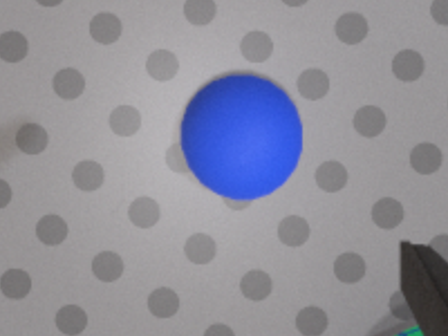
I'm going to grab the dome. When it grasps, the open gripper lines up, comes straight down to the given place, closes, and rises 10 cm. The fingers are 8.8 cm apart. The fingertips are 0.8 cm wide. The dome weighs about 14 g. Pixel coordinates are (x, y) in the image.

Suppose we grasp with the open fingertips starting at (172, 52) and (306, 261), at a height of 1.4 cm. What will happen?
It slips out of the fingers as they lift.
